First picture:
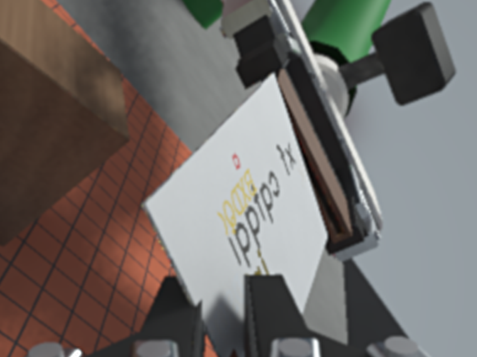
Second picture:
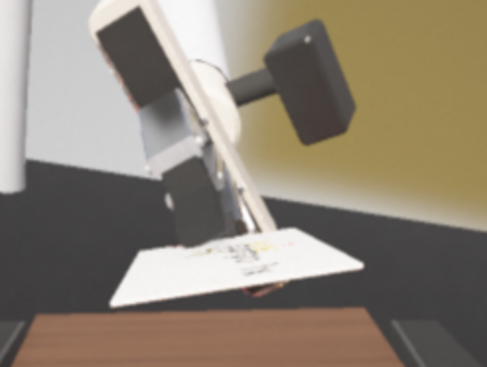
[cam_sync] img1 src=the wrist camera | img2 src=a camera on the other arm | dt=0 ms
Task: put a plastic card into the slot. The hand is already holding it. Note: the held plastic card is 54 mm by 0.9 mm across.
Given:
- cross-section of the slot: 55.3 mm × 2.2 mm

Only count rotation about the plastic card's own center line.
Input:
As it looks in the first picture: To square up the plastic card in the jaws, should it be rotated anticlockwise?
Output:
No
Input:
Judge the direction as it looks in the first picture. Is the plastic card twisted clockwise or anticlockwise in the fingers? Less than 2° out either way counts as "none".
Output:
Anticlockwise
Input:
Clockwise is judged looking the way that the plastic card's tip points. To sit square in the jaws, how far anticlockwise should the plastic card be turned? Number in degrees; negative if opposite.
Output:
-22
